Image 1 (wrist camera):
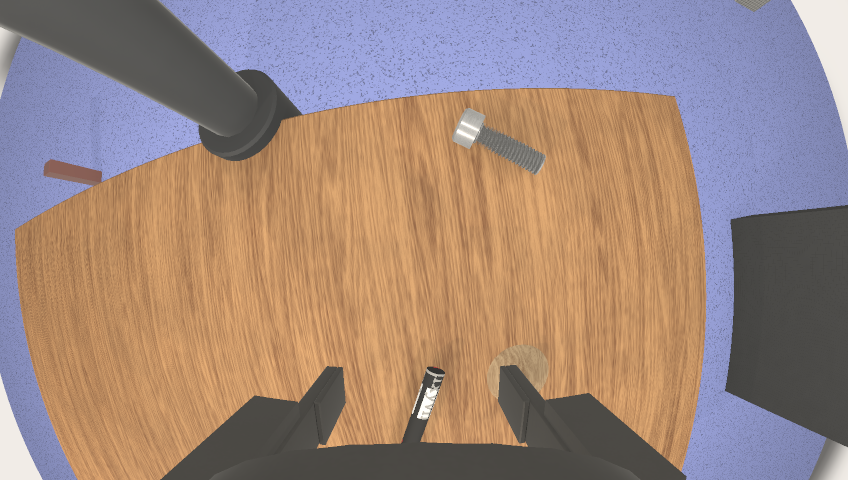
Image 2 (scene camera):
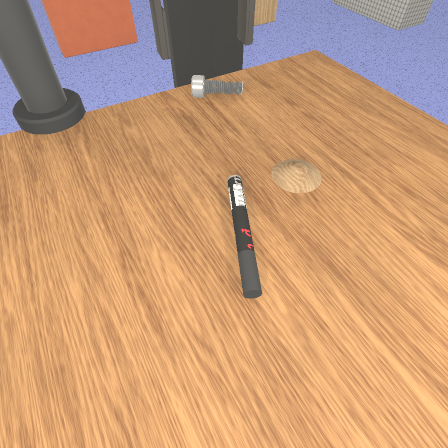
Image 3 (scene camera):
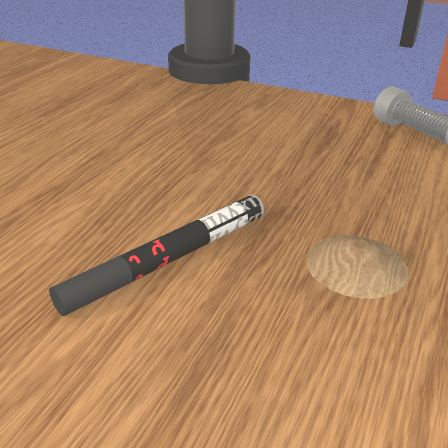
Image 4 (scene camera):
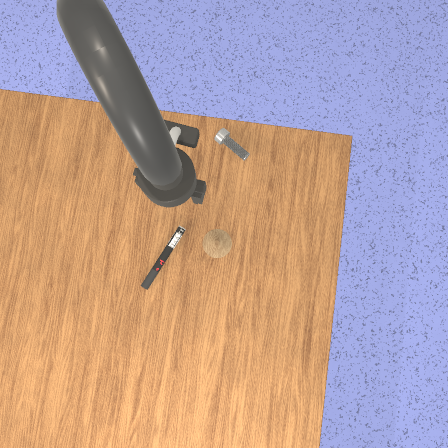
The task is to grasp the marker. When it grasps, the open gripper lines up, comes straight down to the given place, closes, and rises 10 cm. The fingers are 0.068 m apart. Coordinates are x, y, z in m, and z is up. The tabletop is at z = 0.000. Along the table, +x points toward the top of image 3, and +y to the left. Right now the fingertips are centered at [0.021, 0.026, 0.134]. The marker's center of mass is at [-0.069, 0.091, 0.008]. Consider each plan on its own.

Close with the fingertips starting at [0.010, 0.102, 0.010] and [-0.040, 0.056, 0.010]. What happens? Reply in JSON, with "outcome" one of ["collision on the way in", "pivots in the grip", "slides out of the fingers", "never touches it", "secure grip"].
{"outcome": "collision on the way in"}

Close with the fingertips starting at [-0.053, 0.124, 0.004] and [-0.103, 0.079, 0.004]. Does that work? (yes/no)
yes

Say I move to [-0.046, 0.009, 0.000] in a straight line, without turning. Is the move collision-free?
No.

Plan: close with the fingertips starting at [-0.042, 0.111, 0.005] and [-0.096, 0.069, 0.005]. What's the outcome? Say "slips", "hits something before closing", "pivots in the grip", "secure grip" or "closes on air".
secure grip

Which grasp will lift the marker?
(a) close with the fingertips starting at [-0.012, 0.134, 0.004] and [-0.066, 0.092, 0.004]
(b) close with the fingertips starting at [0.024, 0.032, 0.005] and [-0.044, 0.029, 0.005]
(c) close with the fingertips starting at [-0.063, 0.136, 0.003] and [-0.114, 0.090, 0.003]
(c)

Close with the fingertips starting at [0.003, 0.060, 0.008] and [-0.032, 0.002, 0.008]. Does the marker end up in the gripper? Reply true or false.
false

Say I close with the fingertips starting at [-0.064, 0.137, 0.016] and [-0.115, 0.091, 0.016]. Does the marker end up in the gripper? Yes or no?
No

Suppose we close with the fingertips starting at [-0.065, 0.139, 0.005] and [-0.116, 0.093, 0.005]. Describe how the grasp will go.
It's held firmly, and lifts cleanly.

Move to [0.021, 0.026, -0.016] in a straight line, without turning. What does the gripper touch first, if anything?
The table

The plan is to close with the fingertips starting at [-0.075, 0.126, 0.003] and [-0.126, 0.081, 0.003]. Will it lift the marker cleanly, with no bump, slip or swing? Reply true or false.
true

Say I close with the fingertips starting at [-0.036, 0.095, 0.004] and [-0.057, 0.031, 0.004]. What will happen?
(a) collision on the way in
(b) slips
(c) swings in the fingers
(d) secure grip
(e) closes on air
d
